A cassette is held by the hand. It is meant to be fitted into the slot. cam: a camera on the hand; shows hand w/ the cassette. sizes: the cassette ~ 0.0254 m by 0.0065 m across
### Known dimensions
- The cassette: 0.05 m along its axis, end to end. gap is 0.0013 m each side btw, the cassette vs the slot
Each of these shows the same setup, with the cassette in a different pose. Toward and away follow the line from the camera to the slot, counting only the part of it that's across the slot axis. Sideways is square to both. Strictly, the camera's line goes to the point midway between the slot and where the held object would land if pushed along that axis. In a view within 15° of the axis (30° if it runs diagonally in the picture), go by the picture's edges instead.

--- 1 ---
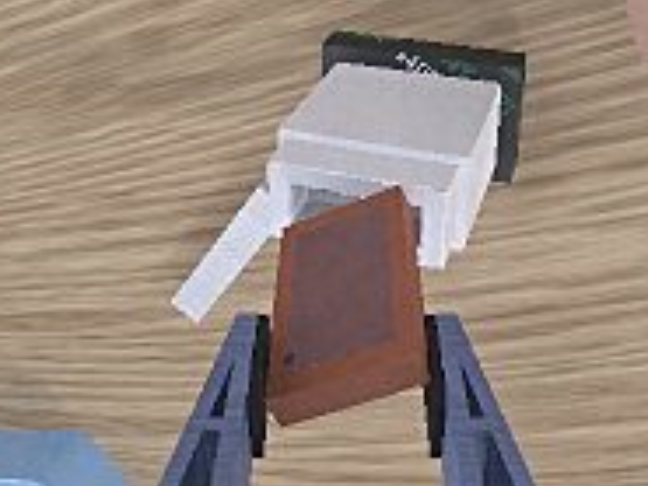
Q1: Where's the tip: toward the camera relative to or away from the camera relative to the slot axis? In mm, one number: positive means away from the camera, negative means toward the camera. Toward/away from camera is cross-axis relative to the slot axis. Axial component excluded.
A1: -1.8

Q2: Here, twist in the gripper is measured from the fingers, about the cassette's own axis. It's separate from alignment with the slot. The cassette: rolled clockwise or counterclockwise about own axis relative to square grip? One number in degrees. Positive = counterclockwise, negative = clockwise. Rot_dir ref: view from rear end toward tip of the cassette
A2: 24

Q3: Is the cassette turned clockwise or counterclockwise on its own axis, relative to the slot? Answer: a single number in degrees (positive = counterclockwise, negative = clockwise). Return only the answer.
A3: 24

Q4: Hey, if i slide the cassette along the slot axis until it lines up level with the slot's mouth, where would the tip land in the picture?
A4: [353, 207]

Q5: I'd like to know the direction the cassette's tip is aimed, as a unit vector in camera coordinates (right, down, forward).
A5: [0.00, -0.35, 0.94]

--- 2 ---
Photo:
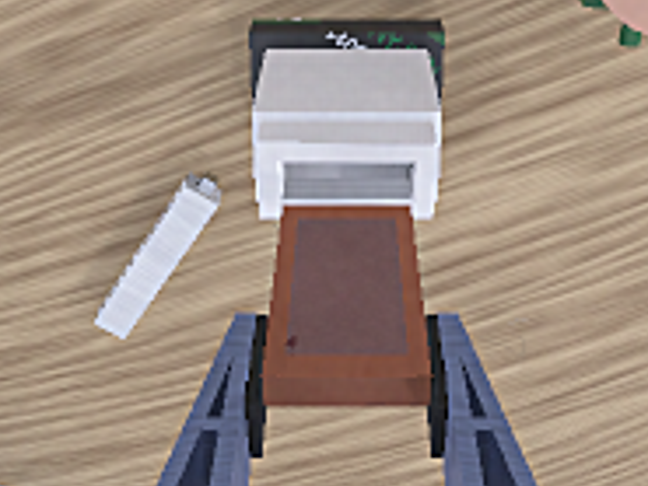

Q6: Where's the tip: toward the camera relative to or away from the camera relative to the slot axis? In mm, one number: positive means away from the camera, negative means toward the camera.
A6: 0.0

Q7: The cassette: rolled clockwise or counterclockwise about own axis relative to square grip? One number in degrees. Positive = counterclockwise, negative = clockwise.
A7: 0

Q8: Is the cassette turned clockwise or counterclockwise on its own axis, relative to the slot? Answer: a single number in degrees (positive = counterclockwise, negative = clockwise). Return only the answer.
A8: 0

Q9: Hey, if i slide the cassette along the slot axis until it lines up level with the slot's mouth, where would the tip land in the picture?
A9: [346, 182]

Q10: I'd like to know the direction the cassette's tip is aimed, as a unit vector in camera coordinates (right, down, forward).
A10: [0.00, -0.35, 0.94]

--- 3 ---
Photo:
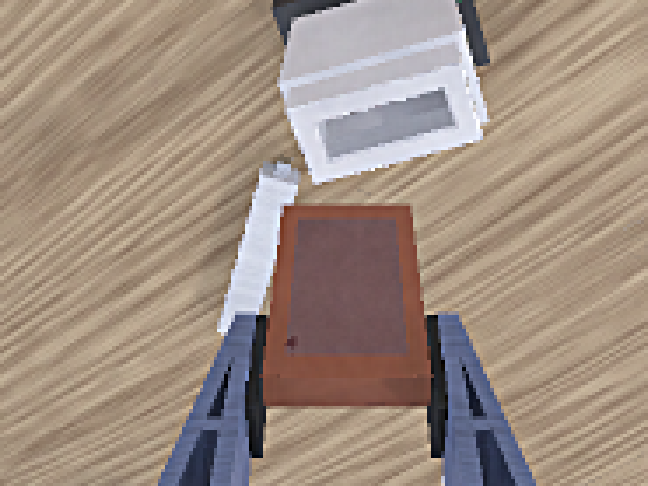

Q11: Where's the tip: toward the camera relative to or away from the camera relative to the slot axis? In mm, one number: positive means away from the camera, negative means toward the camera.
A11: 12.0

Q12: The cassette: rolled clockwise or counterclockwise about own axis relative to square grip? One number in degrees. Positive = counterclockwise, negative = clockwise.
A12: 0

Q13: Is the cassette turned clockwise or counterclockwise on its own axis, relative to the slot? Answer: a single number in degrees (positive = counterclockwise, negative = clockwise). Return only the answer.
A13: -18

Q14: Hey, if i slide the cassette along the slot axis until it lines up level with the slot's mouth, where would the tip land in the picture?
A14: [348, 174]

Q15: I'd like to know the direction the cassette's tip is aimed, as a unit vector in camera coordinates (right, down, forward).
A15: [0.00, -0.35, 0.94]

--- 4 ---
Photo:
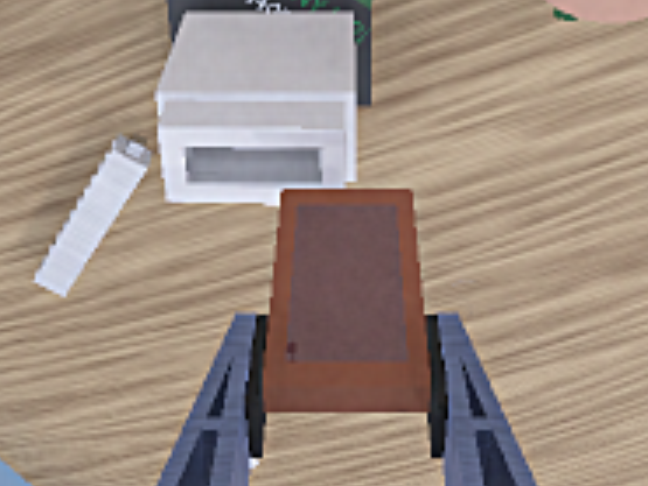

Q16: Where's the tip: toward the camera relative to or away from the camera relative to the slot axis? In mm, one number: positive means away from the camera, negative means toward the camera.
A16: 0.4

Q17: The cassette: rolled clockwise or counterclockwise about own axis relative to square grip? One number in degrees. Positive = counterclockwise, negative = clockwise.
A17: 0

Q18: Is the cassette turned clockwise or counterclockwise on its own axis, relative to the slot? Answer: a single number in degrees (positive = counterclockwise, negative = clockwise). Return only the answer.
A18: 0

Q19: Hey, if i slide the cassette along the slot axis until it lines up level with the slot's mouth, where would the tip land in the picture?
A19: [346, 177]

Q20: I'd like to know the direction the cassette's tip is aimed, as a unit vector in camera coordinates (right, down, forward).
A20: [0.00, -0.46, 0.89]
